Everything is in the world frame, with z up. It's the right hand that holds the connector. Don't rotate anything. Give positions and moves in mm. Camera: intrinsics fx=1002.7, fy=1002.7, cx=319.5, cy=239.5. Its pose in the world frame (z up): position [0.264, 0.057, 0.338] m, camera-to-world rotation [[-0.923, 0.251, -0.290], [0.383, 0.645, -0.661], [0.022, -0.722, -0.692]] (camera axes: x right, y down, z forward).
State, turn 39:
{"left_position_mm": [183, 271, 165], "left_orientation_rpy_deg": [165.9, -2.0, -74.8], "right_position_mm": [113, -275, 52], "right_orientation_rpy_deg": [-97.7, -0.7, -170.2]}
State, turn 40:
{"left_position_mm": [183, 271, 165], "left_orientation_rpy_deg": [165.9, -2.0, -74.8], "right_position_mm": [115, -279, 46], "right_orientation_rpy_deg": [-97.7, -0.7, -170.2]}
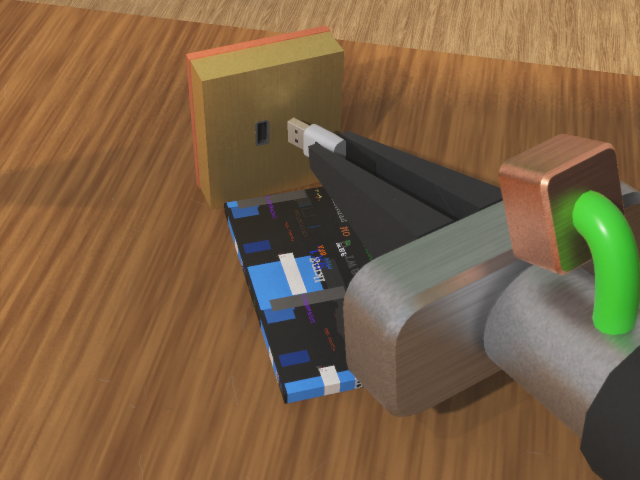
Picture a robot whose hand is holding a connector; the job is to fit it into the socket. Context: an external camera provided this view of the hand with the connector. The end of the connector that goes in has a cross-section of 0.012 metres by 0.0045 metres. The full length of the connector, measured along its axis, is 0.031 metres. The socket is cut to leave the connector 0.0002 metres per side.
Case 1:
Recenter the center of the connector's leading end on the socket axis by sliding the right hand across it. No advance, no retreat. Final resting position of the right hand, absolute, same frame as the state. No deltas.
[127, -279, 42]
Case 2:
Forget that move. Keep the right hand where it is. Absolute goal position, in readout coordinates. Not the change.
[115, -279, 46]
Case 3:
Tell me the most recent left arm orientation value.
[165.9, -2.0, -74.8]
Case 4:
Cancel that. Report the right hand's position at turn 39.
[113, -275, 52]
